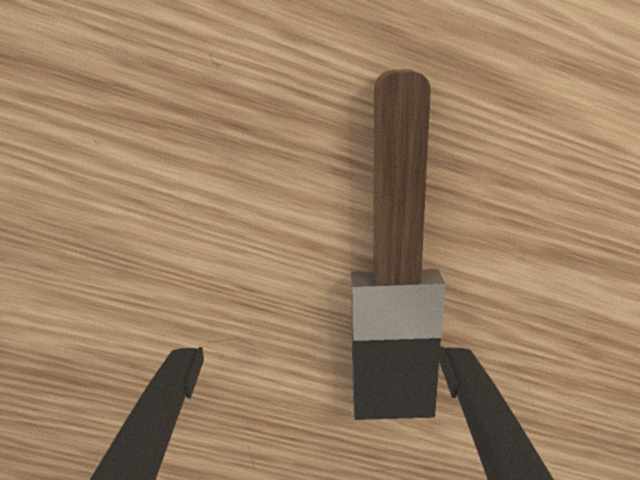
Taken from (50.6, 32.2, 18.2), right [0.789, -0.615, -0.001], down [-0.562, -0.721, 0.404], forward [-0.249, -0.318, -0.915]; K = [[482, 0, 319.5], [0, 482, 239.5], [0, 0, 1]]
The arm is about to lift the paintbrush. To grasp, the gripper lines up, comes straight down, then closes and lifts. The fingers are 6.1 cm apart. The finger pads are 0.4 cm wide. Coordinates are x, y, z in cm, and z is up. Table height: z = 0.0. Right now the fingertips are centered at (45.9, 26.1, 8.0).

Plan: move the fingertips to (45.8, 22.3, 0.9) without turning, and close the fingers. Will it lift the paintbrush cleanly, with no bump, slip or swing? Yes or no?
Yes
